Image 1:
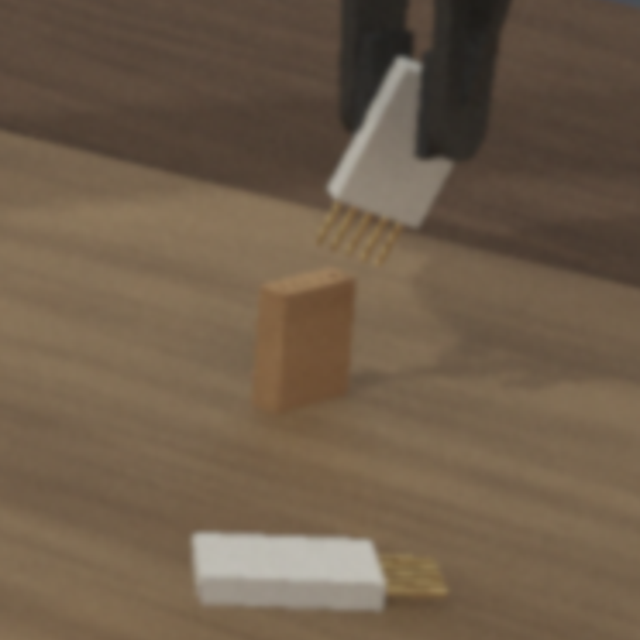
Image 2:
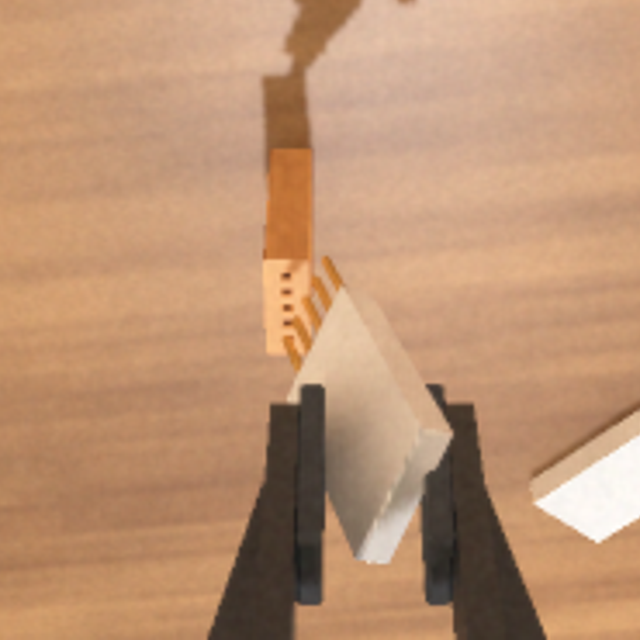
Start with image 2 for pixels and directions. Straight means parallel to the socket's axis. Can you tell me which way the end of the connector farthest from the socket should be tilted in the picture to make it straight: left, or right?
Left

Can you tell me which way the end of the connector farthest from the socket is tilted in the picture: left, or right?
Right

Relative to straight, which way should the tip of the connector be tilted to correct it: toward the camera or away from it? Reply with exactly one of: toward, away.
toward

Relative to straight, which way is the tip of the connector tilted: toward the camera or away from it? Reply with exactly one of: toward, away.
away

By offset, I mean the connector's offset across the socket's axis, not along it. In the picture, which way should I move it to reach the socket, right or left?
left

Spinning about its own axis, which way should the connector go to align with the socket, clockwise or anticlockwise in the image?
It should go anticlockwise.

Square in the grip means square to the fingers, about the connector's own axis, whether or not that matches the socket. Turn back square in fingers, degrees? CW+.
-26°

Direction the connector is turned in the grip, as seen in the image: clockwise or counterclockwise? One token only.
clockwise

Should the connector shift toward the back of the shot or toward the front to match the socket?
Toward the back

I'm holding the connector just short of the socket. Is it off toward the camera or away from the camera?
It's off toward the camera.
